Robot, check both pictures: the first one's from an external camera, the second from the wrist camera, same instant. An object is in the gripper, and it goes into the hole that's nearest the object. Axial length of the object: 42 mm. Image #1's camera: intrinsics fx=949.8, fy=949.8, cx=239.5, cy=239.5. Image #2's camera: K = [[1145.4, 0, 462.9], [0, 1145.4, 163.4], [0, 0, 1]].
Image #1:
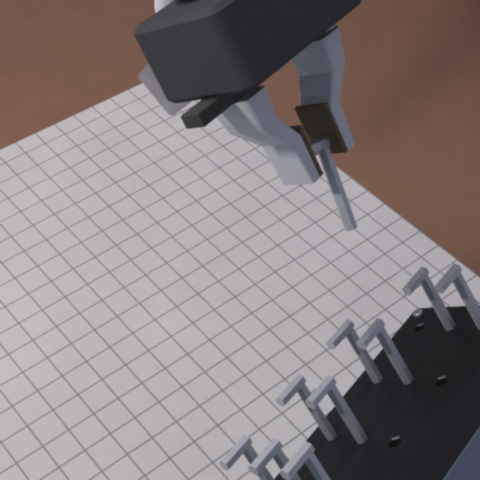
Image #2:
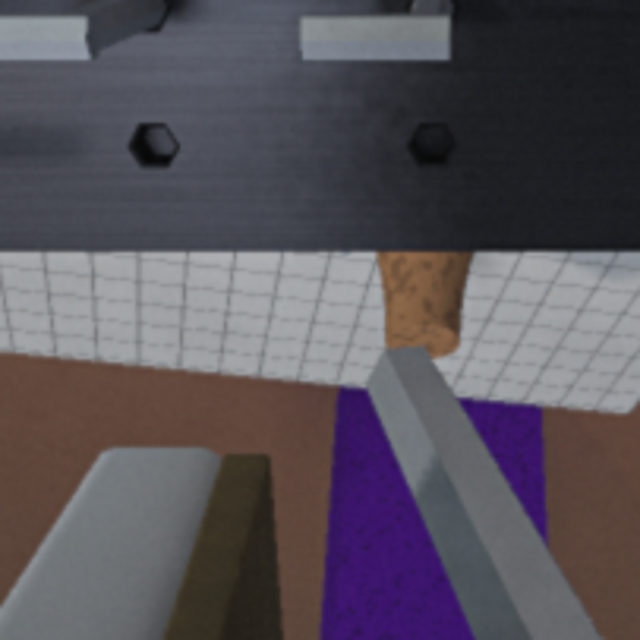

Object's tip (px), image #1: [351, 229]
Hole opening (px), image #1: [441, 380]
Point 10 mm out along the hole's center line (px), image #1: [431, 363]
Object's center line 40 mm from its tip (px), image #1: [320, 141]
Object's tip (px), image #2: [403, 377]
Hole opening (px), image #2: [432, 146]
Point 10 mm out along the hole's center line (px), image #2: [430, 162]
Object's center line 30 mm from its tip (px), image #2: [528, 618]
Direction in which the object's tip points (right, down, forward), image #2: [-0.25, -0.20, 0.95]
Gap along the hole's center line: 84.3 mm
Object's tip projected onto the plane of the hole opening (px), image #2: [433, 134]
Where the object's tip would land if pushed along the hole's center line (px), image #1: [438, 380]
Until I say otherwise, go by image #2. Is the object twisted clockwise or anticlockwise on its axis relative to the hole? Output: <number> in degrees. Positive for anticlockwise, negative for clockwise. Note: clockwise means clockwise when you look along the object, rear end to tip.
0
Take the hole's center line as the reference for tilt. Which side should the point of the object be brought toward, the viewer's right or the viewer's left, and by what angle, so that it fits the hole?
The viewer's right, 14°
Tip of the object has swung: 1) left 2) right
1
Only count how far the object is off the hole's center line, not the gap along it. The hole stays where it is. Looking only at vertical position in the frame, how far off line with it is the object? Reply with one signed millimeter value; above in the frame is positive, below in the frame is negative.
+1.8 mm
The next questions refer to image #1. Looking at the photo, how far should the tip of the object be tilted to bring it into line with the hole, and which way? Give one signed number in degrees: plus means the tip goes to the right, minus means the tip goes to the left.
10°
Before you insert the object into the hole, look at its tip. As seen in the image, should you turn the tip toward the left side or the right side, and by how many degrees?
The right side, 10 degrees
